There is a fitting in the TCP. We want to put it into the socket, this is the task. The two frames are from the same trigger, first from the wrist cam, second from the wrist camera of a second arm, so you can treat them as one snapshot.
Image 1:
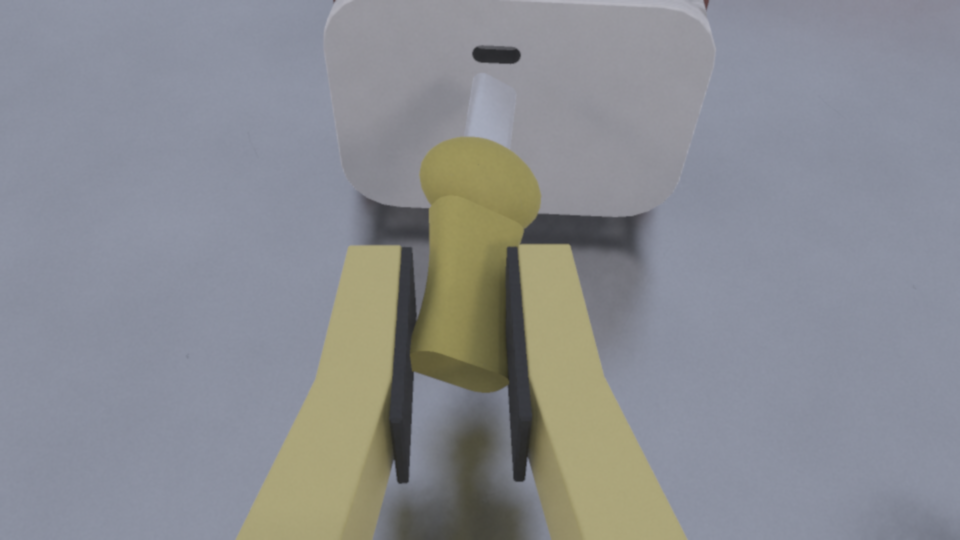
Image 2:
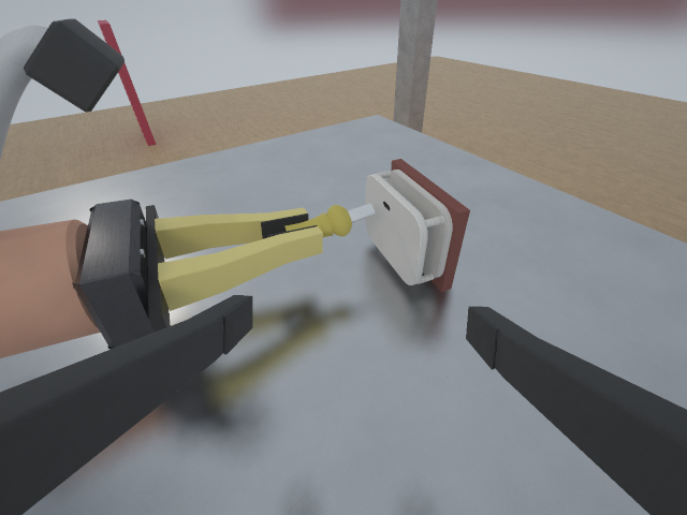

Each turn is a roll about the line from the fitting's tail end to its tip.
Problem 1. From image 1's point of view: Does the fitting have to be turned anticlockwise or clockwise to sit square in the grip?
anticlockwise
